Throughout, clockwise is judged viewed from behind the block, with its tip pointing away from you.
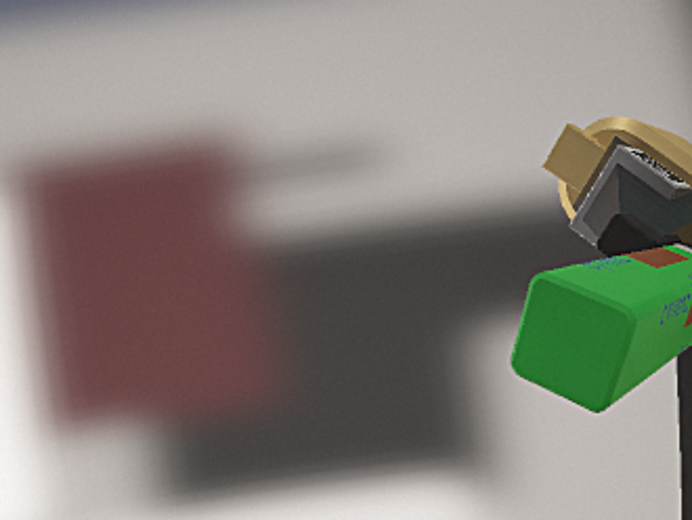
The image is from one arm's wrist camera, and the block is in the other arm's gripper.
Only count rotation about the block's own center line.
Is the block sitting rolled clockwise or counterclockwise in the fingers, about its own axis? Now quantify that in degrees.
Clockwise, 17 deg
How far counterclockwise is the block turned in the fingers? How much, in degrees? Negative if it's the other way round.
-17
